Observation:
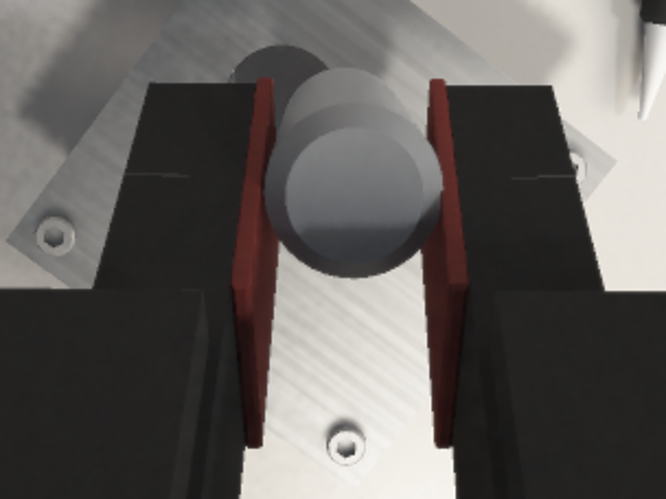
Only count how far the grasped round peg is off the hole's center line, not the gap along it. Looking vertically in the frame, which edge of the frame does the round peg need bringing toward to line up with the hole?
The top edge

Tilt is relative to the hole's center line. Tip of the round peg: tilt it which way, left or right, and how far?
2° to the right

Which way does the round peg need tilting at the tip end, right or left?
Right

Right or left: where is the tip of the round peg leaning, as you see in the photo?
left

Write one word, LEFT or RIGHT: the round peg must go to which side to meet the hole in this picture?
LEFT

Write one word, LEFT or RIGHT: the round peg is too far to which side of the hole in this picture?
RIGHT

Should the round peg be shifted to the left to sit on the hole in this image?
Yes
